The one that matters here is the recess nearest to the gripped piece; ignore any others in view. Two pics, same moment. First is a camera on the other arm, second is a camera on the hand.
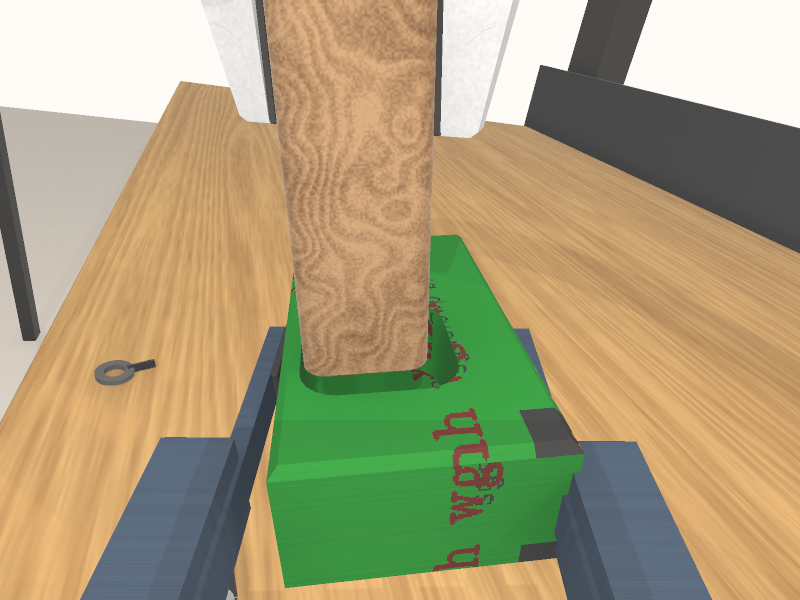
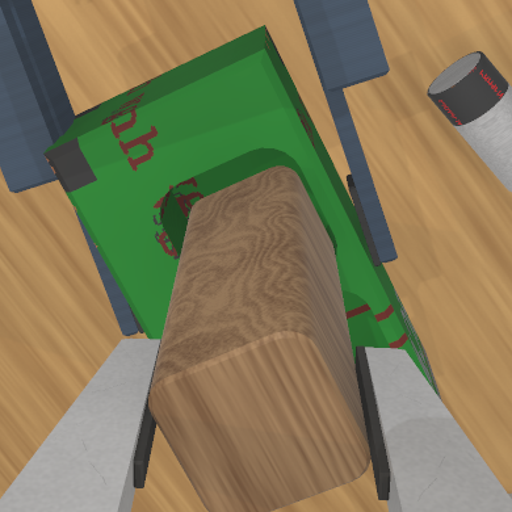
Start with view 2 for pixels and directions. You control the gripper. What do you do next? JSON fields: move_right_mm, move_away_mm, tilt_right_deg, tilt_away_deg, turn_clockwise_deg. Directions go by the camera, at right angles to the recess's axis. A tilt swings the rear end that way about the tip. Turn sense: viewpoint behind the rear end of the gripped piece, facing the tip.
{"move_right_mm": -3.0, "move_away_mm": 0.2, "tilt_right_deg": 0, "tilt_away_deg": 0, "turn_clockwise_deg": 0}
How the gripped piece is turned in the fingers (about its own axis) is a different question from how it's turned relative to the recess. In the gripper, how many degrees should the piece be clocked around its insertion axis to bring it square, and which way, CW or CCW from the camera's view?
27° CW
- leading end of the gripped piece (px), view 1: (363, 340)
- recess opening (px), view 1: (376, 344)
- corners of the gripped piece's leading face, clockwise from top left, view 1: (310, 315), (410, 309), (426, 369), (306, 378)
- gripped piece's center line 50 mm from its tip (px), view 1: (354, 110)
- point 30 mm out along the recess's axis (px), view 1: (373, 219)
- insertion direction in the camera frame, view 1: [0.00, 0.87, 0.49]
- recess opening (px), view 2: (248, 231)
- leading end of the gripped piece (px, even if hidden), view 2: (262, 232)
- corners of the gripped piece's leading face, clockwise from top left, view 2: (186, 207), (288, 161), (336, 257), (236, 299)
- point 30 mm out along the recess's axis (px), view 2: (244, 298)
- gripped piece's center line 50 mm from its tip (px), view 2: (260, 359)
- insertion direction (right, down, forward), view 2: [0.07, -0.24, 0.97]
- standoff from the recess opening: 0.5 mm
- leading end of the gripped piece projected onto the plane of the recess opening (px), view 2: (262, 231)
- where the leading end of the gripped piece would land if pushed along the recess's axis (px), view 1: (364, 342)
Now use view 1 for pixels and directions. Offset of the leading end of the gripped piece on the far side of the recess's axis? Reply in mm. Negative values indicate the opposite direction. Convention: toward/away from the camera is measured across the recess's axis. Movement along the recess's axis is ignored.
1.1
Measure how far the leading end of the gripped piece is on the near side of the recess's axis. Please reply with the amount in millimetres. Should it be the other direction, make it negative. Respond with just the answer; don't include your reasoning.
-1.1
